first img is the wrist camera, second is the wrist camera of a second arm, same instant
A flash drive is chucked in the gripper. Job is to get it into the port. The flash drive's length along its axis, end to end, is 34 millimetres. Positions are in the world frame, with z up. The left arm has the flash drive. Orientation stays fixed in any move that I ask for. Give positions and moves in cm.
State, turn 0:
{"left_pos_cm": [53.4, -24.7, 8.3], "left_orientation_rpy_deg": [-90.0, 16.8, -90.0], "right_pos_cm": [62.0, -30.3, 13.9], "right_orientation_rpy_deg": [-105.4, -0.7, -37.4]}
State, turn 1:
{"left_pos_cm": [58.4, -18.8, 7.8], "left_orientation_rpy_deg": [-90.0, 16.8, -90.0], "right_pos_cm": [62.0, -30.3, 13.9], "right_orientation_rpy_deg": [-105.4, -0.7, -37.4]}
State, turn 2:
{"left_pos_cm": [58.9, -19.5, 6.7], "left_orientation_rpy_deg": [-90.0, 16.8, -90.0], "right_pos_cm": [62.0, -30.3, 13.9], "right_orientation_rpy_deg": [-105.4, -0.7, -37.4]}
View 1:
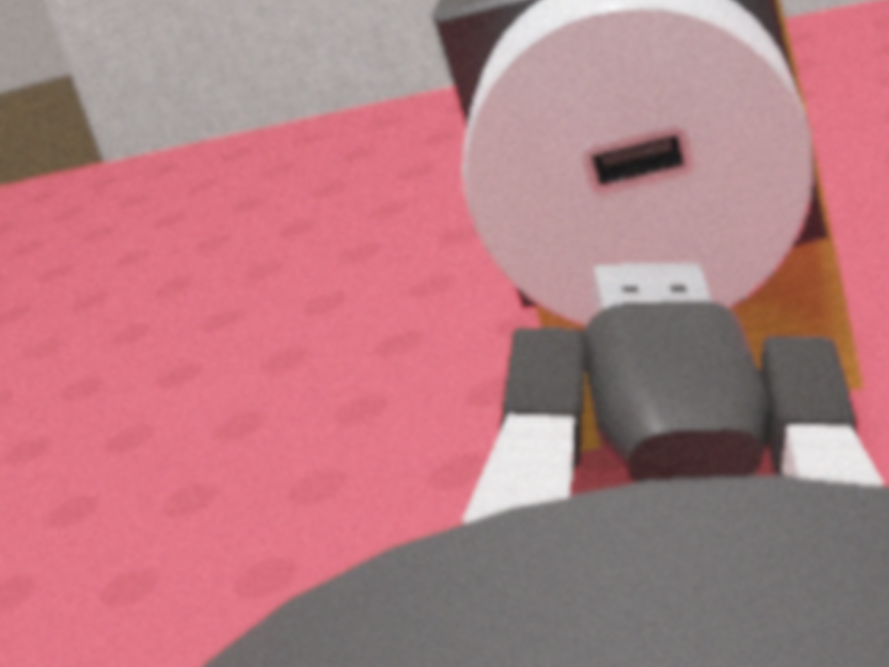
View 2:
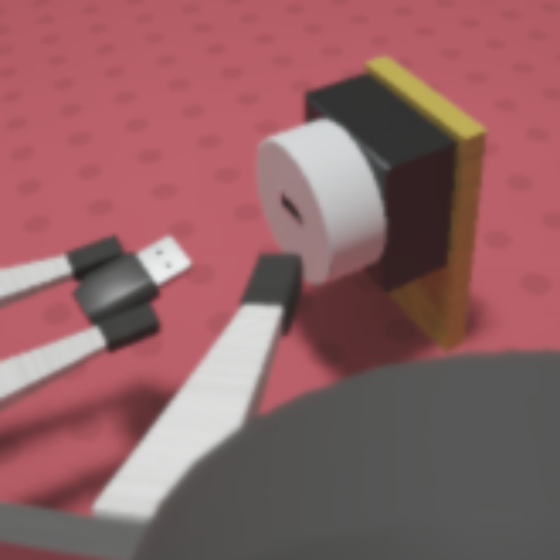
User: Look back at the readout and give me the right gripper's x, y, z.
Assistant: [62.0, -30.3, 13.9]
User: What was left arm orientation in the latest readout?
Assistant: [-90.0, 16.8, -90.0]
